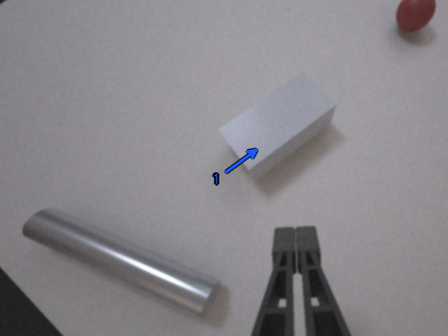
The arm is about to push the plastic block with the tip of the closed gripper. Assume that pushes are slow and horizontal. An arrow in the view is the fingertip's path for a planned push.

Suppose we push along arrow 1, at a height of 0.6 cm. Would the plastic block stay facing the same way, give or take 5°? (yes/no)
yes
